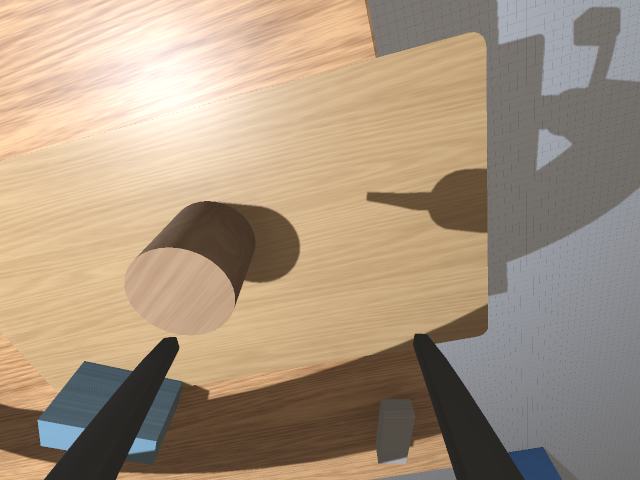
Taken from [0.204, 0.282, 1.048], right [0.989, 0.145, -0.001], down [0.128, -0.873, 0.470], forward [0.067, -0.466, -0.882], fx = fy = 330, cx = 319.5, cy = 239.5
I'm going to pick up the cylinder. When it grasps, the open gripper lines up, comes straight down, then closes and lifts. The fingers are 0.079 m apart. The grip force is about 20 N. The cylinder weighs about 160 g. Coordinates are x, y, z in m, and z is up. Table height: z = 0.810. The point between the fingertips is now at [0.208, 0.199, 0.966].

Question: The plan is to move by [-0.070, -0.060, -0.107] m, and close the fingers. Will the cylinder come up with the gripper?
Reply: Yes.

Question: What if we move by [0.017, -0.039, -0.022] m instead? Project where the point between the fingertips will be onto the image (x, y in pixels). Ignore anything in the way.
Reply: [327, 371]

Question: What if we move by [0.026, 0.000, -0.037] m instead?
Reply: [360, 283]

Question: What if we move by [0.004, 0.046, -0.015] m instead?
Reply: [326, 199]

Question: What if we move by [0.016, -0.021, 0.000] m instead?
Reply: [332, 387]
